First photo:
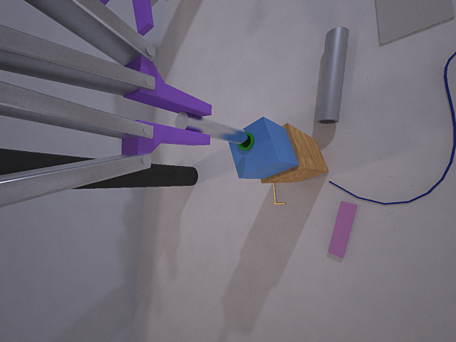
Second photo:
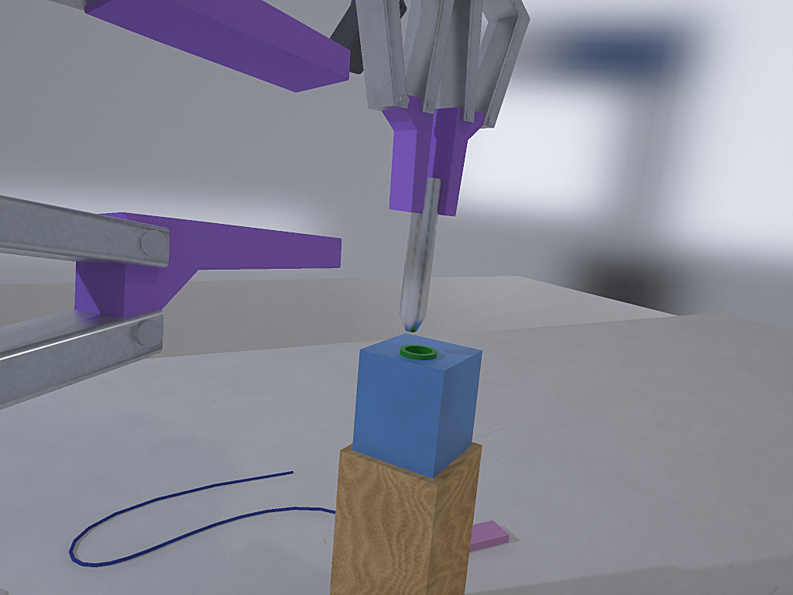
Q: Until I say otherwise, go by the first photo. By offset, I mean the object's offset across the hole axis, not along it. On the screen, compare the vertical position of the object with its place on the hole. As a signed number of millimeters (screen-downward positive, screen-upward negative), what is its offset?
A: -3 mm

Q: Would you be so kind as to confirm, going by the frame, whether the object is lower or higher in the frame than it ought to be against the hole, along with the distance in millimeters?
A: Higher, 3 mm

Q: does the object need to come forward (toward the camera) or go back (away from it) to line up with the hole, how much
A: back, 5 mm

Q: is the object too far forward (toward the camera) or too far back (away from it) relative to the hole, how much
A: too far forward, 5 mm

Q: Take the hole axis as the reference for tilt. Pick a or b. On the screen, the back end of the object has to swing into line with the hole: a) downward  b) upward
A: b

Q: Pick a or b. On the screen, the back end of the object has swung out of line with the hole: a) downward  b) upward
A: a
